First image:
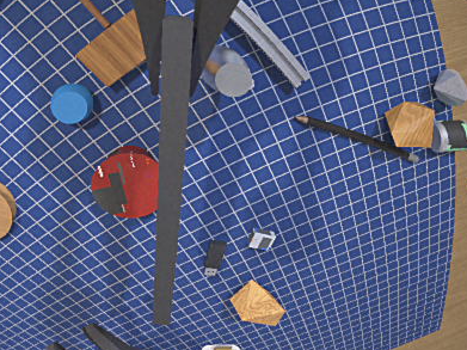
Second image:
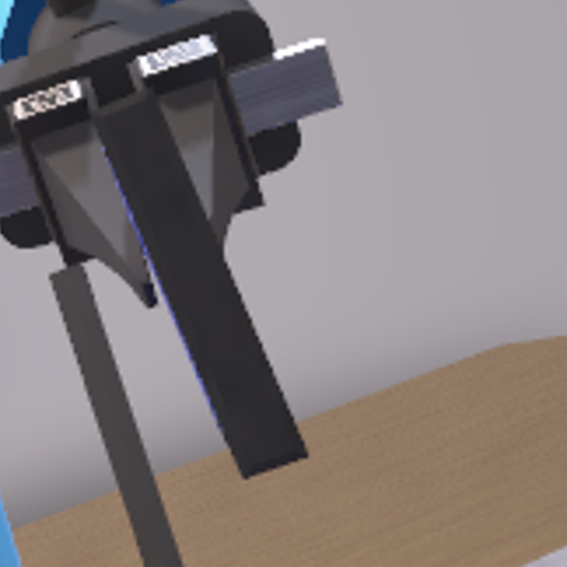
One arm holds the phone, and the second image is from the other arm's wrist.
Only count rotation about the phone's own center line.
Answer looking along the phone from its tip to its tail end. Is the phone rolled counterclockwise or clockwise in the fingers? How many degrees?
Counterclockwise, 4 degrees
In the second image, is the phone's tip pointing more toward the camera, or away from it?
Toward
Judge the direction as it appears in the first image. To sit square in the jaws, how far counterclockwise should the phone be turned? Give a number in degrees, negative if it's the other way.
+4
